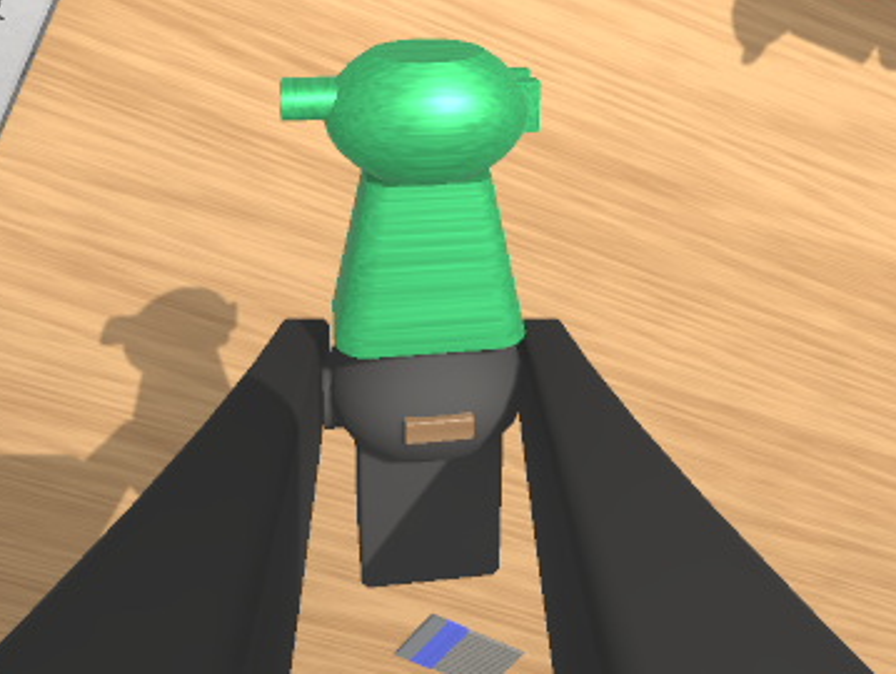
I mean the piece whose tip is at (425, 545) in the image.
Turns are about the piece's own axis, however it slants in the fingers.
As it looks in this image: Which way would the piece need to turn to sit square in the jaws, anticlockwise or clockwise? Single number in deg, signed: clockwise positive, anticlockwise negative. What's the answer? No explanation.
7
